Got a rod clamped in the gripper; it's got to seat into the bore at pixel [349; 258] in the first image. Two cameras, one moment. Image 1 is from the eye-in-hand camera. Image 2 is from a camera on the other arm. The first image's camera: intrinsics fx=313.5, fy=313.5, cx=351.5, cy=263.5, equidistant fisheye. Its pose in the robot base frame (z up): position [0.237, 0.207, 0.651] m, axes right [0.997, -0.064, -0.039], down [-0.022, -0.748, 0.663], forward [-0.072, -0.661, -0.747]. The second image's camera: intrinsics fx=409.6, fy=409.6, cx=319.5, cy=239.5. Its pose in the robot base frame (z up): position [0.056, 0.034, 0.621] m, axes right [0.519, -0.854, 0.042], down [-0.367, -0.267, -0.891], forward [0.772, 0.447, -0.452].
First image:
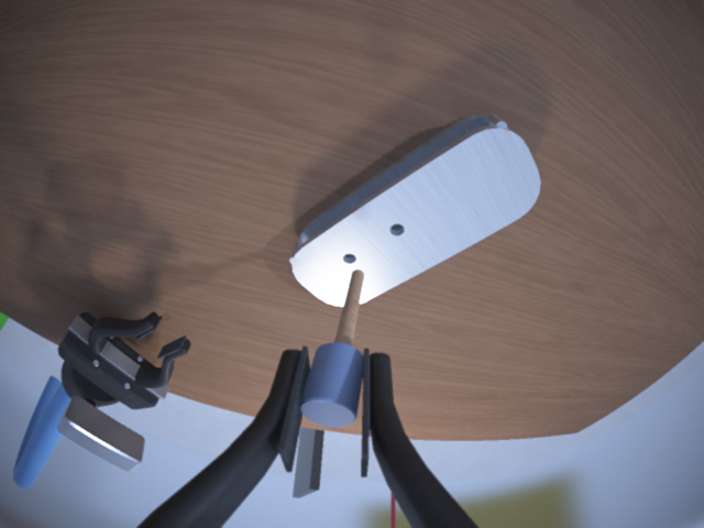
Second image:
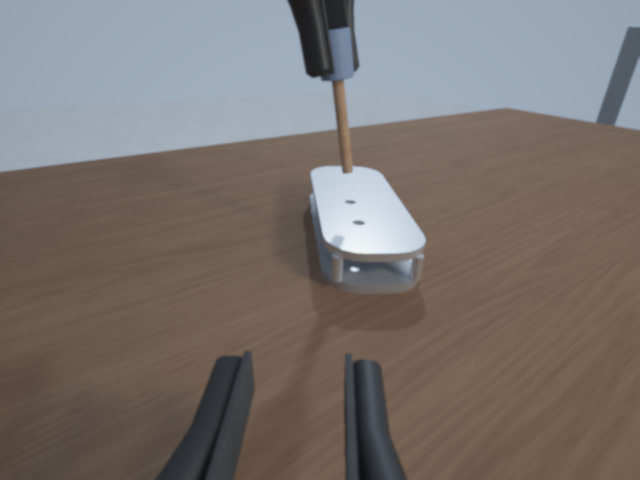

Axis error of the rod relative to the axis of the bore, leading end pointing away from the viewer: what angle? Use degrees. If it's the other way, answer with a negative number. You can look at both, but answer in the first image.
+8
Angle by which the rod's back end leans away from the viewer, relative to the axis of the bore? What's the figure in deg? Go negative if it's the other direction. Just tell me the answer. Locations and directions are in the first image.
-8
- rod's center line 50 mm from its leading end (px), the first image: (335, 376)
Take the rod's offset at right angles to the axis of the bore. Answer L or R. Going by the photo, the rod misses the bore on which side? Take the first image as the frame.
R
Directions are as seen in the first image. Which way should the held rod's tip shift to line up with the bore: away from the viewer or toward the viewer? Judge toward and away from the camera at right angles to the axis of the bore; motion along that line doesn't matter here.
away
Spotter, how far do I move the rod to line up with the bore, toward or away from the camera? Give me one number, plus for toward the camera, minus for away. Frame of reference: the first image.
-11.2 mm
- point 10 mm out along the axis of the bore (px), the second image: (360, 203)
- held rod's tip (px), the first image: (358, 274)
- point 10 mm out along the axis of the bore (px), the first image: (348, 273)
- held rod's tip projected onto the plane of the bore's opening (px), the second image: (344, 214)
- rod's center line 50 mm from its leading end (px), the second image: (335, 62)
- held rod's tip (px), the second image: (347, 172)
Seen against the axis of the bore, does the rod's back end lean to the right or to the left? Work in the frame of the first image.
left
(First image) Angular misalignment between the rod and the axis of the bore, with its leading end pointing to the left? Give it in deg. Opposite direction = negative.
-6
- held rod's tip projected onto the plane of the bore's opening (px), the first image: (359, 240)
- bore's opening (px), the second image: (358, 222)
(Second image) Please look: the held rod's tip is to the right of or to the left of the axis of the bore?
left
